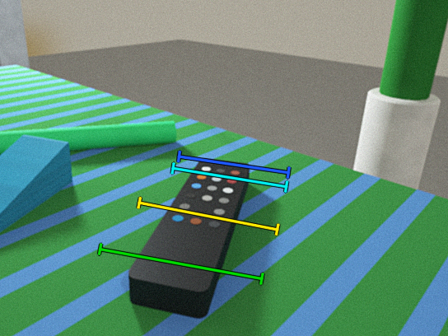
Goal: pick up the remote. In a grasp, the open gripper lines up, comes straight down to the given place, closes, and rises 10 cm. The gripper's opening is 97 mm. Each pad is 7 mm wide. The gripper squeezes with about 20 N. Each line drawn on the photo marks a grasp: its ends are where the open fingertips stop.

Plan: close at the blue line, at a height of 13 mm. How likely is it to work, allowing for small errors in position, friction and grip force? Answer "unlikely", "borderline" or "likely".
unlikely
